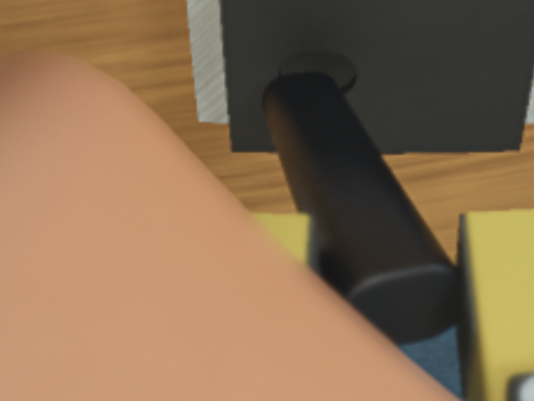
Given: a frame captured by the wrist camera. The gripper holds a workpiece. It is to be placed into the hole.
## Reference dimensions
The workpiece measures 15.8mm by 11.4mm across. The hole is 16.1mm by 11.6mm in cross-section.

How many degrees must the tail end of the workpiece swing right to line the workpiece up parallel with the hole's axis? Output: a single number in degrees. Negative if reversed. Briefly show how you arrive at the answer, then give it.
Tip at [300, 98]
50 mm back along its center line: [362, 225]
If it were straight, that would be at [294, 302]
The difference has a component of 65.4 px right
At about 7.07 px/mm, that's 65.4 / 7.07 = 9.3 mm
Its tail end leans asin(9.3 / 50) = 11° that way, so its tip points left
Answer: -11

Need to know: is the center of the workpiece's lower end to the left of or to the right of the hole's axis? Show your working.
Tip at [300, 98], hole at [317, 75]
Gap along the axis ≈ 6.3 mm
Pushed straight in, it lands at [301, 80]
Its miss has a component of 15.7 px left
Scale that way ≈ 4.91 px/mm
Offset = 15.7 / 4.91 = 3.2 mm
Answer: Left

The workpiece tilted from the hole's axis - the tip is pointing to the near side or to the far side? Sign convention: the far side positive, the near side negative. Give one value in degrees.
17
